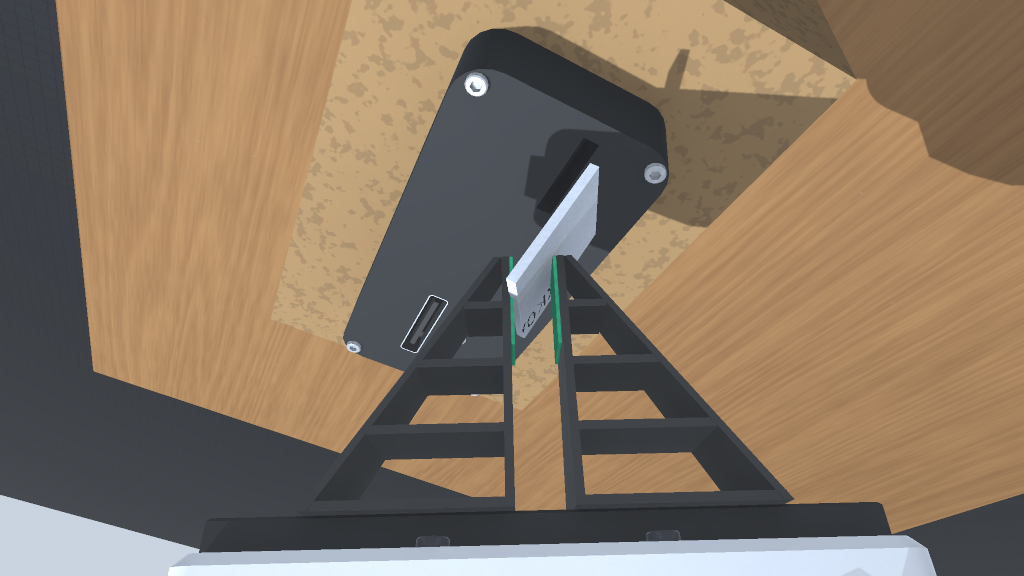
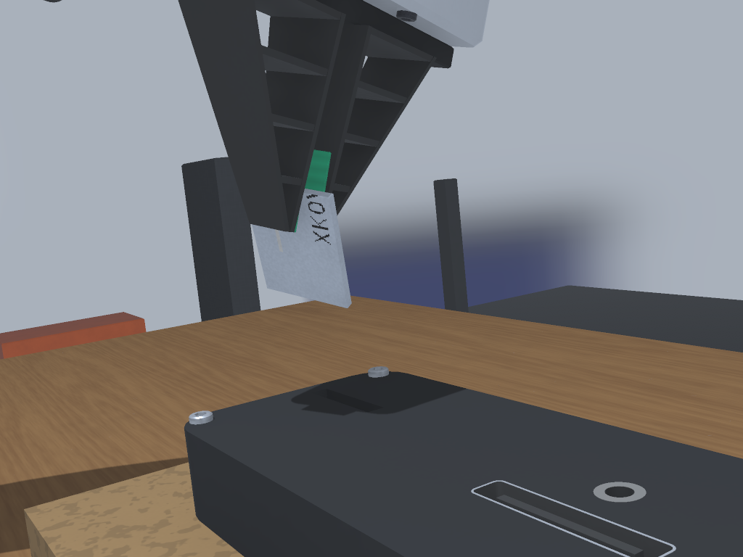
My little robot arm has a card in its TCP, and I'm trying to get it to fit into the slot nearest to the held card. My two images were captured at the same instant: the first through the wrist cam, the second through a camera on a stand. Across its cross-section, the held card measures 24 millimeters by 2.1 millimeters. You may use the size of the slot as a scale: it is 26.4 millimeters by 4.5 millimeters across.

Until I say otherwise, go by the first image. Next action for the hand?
Swing the card's back end 25.6 degrees to the right and 14.8 degrees toward the viewer, pivoting on its leading end. Turn it 25.5 degrees clockwise, as seen from its back end. Move the card 7.1 mm to the left and 12.8 mm away from the viewer. Then guide it straight in.
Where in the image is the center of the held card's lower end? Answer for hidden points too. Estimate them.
x=593, y=200
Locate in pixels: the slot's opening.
x=565, y=178
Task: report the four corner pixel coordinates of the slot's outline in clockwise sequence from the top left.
x=583, y=137, x=599, y=145, x=550, y=214, x=536, y=208
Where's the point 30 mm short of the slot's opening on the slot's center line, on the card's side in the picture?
x=556, y=257
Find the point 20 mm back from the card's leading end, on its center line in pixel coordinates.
x=546, y=267
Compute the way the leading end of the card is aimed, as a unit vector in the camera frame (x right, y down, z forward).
[0.54, -0.75, 0.37]
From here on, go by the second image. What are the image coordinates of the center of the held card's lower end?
x=308, y=296
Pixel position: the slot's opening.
x=345, y=399
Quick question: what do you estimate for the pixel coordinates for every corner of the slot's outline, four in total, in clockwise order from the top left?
x=311, y=392, x=326, y=388, x=383, y=407, x=367, y=412
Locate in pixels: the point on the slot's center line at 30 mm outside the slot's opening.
x=332, y=276
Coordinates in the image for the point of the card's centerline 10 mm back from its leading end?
x=302, y=264
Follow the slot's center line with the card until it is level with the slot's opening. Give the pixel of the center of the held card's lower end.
x=319, y=389
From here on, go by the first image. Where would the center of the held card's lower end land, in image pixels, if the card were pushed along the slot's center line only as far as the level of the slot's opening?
x=597, y=138
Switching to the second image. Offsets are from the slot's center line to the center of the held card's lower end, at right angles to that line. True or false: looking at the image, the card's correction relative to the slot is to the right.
True
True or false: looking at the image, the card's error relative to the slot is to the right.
False
